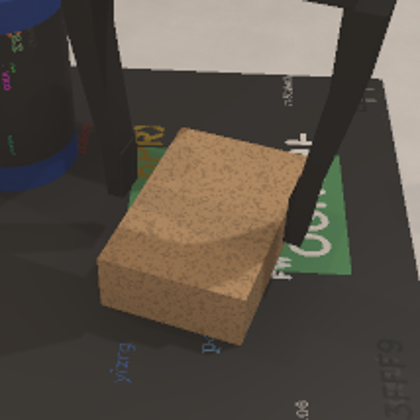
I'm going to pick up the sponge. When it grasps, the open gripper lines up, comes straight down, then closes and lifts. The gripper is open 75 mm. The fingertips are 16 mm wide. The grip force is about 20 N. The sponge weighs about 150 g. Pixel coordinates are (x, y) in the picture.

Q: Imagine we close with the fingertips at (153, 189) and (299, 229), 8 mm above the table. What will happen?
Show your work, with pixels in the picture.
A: Way in: clear.
The fingers overlap it by 20 mm from their tips.
Width at the pads: 65 mm
Once gripped, the pads press on it head-on.
Weight: about 150 g
Center of mass: (209, 228), 22 mm horizontally from the middle of where it's gripped
The pads can hold that.
Answer: It's held firmly, and lifts cleanly.
